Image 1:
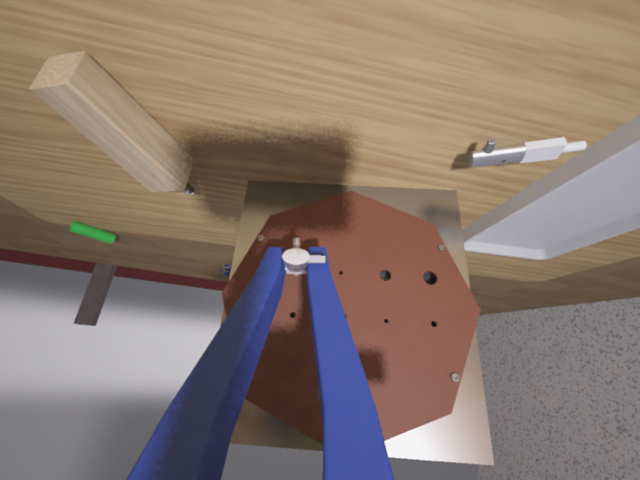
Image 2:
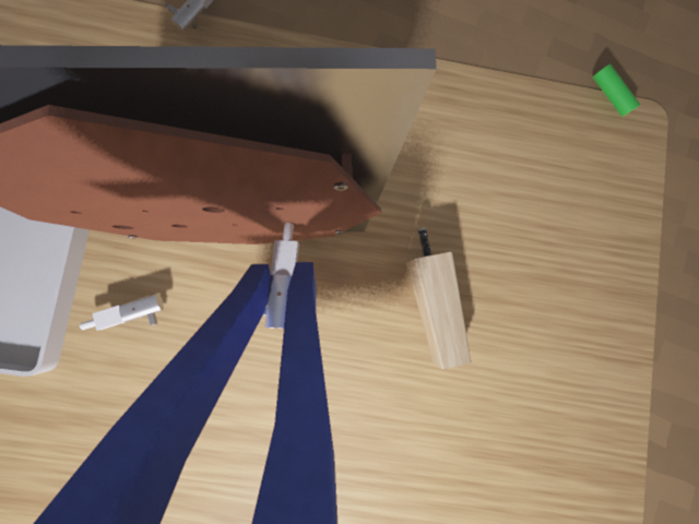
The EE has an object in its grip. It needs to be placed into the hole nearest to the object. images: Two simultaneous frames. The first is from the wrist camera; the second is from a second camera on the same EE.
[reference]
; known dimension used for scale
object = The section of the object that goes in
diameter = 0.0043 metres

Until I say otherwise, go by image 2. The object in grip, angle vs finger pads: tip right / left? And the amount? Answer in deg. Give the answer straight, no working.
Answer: Right, 5 deg

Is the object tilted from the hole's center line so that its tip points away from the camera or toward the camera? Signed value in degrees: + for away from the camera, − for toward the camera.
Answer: 7

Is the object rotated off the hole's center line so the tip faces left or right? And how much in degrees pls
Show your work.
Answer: Tip at (289, 224)
30 mm back along its center line: (281, 287)
If it were straight, that would be at (290, 288)
The difference has a component of 8.3 px left
At about 2.26 px/mm, that's 8.3 / 2.26 = 3.7 mm
Its back end leans asin(3.7 / 30) = 7° that way, so its tip points right
Answer: Right, 7 deg

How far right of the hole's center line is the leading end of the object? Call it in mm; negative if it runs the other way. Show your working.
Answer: Tip at (289, 224), hole at (289, 223)
Gap along the axis ≈ 0.5 mm
Pushed straight in, it lands at (289, 223)
Its miss has a component of 0.4 px left
Scale that way ≈ 2.17 px/mm
Offset = 0.4 / 2.17 = 0.2 mm
Answer: -0.2
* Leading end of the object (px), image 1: (296, 272)
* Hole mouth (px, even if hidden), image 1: (297, 270)
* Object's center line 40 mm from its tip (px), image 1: (296, 259)
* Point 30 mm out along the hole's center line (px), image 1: (291, 252)
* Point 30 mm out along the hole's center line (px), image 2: (290, 287)
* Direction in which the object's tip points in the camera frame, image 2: [0.06, -0.97, 0.24]
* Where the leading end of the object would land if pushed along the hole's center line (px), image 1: (296, 272)

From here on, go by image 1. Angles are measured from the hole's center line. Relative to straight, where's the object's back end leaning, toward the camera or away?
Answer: It's leaning toward the camera.
